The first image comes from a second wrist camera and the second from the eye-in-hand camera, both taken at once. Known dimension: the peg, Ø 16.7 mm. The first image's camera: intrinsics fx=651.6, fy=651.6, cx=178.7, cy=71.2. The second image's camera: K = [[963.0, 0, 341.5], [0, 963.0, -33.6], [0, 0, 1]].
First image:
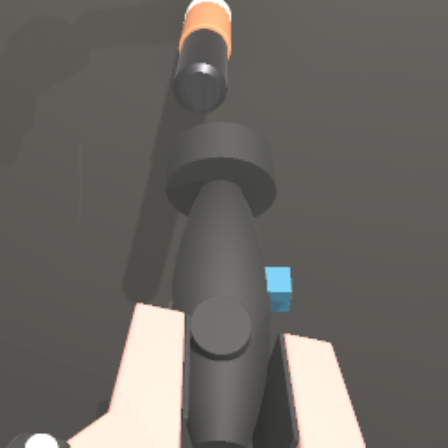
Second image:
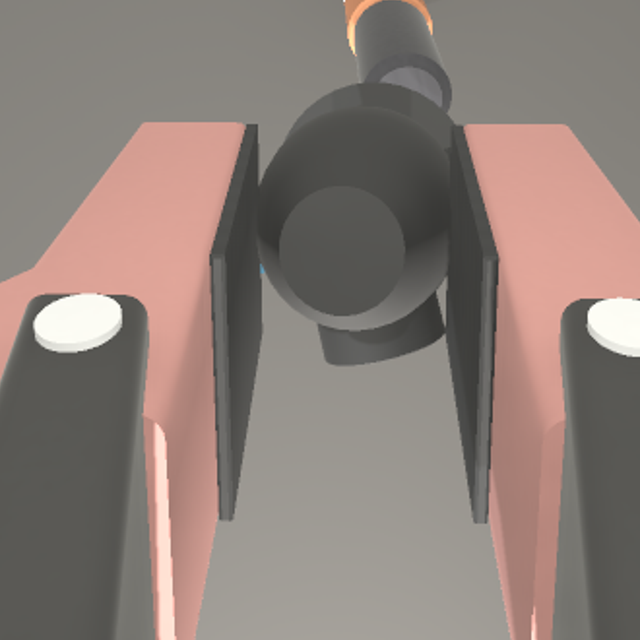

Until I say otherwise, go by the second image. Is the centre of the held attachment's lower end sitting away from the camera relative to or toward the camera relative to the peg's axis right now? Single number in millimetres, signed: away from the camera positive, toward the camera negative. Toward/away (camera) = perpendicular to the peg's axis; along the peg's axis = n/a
-3.5

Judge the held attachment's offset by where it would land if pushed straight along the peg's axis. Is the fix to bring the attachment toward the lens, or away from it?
Away from the lens, 3.5 mm.

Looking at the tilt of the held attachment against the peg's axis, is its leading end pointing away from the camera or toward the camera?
Away

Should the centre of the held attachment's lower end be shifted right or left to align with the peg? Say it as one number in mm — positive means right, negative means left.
7.1

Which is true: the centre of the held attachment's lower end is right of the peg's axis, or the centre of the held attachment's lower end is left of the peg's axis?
Left

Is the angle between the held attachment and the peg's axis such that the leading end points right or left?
Right

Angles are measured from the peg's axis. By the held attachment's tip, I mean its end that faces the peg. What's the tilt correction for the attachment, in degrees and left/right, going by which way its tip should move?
2° left
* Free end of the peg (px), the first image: [199, 91]
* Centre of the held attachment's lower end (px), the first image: [220, 156]
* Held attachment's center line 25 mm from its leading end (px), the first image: [220, 242]
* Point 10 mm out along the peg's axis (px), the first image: [198, 104]
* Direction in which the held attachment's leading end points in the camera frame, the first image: [0.05, -0.68, 0.73]
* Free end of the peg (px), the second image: [407, 100]
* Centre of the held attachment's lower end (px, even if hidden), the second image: [377, 175]
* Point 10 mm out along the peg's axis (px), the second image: [413, 121]
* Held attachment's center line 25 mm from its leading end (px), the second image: [369, 193]
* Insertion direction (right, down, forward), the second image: [-0.03, -0.24, 0.97]
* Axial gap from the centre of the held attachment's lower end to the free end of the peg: 34.2 mm
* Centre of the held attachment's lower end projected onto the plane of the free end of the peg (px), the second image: [365, 89]
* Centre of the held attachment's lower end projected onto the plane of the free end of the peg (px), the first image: [222, 103]
